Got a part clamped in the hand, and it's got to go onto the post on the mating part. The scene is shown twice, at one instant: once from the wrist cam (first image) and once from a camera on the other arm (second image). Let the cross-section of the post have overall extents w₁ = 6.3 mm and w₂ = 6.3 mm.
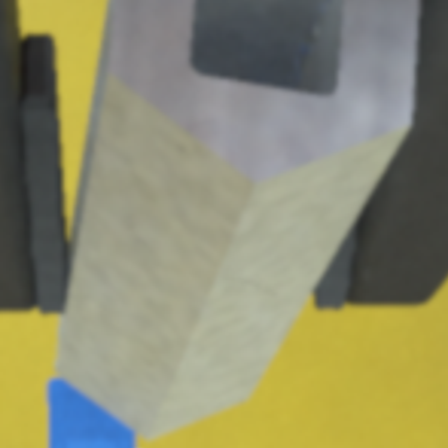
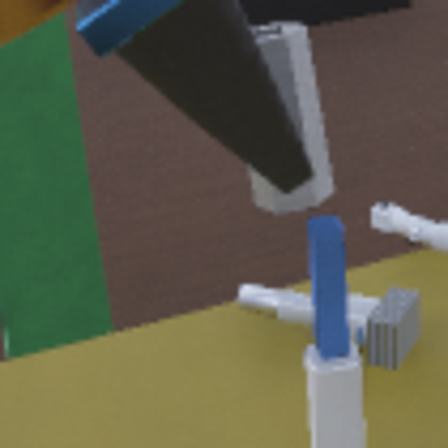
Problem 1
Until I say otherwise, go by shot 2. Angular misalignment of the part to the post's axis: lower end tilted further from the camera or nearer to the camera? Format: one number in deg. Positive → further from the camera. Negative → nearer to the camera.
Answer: -6

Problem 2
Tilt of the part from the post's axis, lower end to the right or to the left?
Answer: Right

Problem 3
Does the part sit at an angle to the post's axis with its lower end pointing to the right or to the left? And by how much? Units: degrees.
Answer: Right, 6°

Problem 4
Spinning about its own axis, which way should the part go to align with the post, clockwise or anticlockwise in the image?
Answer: It should go anticlockwise.

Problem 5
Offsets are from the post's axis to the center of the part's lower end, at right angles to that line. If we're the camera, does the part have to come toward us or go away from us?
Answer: toward us

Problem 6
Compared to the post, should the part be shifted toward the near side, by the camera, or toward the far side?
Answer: Toward the near side, 4 mm.
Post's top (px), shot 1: x=91, y=415
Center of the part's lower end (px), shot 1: x=156, y=333
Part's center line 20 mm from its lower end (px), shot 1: x=210, y=181
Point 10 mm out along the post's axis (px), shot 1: x=86, y=372
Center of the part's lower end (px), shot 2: x=295, y=199
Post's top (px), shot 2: x=324, y=220
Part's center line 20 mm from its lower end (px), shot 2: x=277, y=102
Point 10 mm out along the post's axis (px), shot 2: x=321, y=173
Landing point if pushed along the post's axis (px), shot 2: x=296, y=213
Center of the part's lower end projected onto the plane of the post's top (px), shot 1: x=155, y=347

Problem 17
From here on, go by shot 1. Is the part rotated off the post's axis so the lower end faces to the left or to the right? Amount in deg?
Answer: Left, 7°

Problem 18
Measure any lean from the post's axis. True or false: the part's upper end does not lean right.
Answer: false
